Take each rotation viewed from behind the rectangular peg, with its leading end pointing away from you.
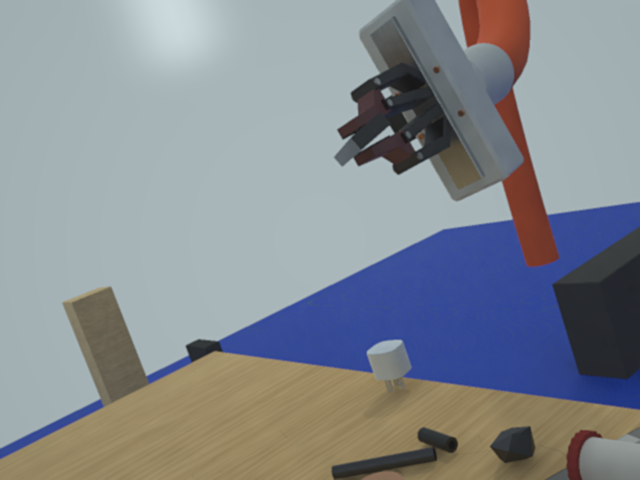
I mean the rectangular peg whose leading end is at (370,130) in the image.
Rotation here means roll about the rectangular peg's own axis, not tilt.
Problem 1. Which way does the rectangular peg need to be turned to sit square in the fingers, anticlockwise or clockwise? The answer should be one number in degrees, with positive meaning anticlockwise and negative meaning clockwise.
+11
